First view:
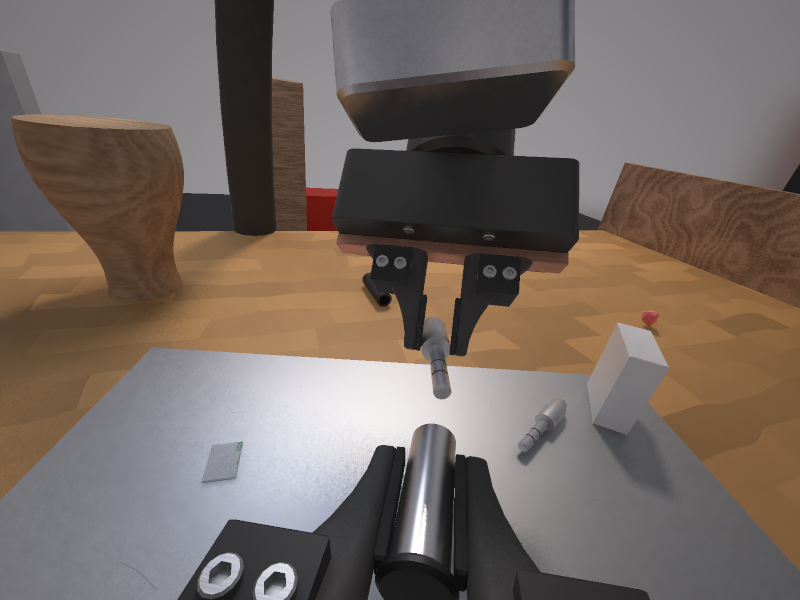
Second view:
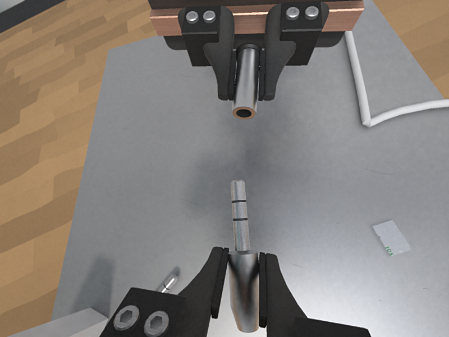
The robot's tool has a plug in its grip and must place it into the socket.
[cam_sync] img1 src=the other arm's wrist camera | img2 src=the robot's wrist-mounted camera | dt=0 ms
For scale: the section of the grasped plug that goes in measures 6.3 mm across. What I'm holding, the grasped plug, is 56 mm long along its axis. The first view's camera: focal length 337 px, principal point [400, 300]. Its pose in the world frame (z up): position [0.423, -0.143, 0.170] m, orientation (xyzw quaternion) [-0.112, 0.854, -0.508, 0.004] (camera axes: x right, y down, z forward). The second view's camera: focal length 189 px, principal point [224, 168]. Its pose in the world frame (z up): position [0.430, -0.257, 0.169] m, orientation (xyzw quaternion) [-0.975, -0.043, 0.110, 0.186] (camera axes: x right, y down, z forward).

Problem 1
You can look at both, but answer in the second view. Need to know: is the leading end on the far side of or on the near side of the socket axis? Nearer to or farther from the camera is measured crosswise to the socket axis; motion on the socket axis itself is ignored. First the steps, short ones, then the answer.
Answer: The second view: leading end at [237, 180], socket at [243, 113]
The first view: leading end at [442, 393], socket at [433, 440]
Let g be the gap along the axis, d the offset away from the second view's camera, and s the offset to the right in the second view
s ≈ -0.3 mm
In the second view it looks 29.3 mm out along the axis: 0.85 g + 0.52 d = 29.3
In the first view it looks 15.4 mm out along the axis: 0.7 g - 0.71 d - 0.06 s = 15.4
Solving: g = 29.8 mm, d = 7.7 mm
=> far side
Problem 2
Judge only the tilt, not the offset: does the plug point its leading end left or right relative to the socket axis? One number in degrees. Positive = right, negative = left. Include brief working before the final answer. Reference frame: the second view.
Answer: Leading end at [237, 180]
50 mm back along its center line: [246, 308]
If it were straight, that would be at [226, 307]
The difference has a component of 20.5 px right
At about 2.62 px/mm, that's 20.5 / 2.62 = 7.8 mm
Its back end leans asin(7.8 / 50) = 9° that way, so its leading end points left
=> -9
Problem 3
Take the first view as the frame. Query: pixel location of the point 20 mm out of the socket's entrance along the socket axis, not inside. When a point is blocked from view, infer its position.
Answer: [439, 392]
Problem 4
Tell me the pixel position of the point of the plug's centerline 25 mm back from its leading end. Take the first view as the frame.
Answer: [436, 355]
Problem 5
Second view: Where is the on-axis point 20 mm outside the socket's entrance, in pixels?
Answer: [240, 154]
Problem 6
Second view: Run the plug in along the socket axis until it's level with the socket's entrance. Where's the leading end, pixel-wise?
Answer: [242, 121]
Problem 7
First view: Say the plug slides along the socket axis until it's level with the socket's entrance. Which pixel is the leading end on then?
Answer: [435, 463]
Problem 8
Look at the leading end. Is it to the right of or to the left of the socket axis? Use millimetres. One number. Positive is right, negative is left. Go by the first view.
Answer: 0.9
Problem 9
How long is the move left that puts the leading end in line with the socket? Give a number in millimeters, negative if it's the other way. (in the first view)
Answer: 0.9
